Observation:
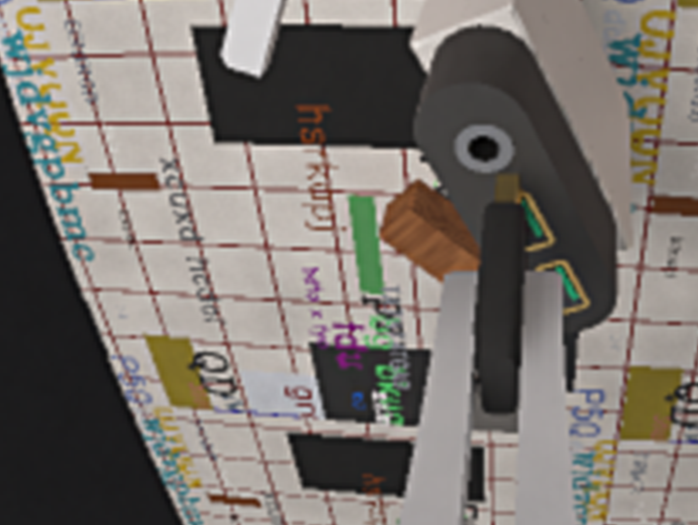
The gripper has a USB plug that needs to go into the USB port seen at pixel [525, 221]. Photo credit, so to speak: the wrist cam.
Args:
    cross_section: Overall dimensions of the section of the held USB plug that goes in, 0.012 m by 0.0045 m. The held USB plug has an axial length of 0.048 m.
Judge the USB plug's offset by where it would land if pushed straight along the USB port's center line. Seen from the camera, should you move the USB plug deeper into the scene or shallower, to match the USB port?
Deeper
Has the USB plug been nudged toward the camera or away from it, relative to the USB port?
Toward it
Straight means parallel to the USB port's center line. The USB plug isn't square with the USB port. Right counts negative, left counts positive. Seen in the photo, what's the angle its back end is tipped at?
-2°
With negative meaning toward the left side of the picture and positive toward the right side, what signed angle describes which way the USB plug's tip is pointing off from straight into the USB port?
-2°
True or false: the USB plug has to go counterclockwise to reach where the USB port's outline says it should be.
True.
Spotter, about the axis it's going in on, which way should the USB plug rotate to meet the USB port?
Counterclockwise
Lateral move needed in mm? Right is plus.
4 mm
